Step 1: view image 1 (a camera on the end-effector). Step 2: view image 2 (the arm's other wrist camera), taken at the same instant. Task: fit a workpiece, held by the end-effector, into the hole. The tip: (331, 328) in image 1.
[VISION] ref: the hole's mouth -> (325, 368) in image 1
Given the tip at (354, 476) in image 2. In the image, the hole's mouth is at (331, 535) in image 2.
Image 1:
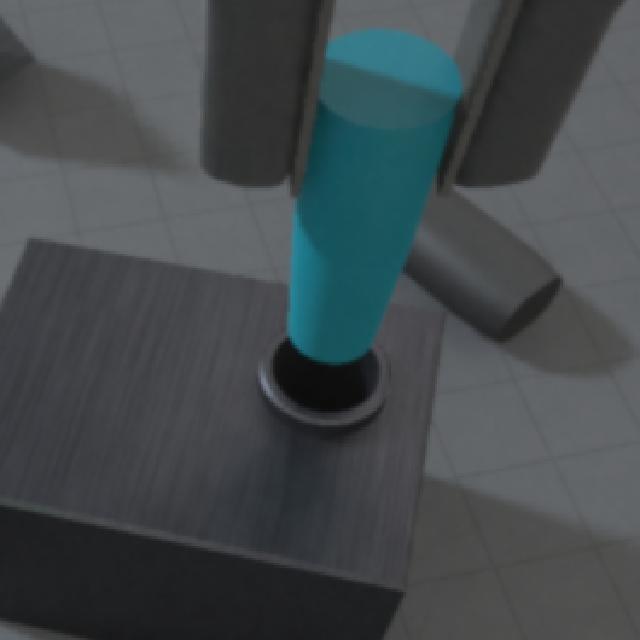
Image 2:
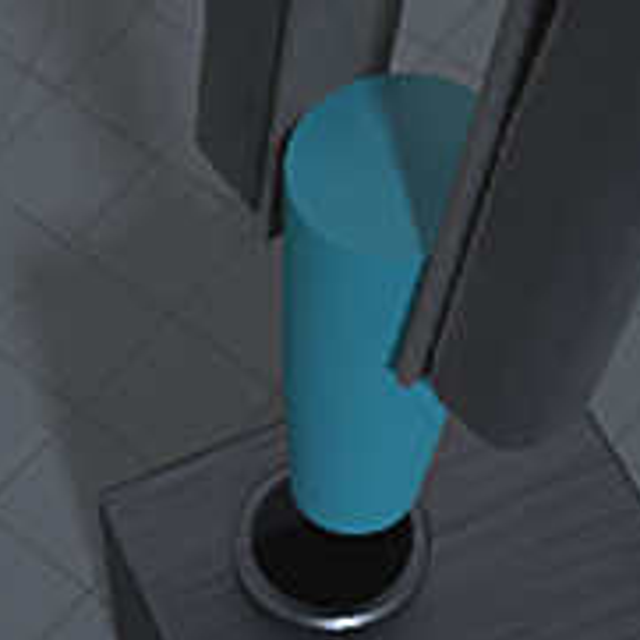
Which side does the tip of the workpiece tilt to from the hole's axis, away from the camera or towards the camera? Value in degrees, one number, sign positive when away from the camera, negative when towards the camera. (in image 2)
0
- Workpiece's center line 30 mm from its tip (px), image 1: (385, 82)
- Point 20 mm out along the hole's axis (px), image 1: (354, 238)
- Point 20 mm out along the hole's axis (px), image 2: (352, 377)
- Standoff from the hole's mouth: 8.0 mm
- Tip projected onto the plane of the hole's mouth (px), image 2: (346, 533)
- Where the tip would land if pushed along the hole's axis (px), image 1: (321, 375)
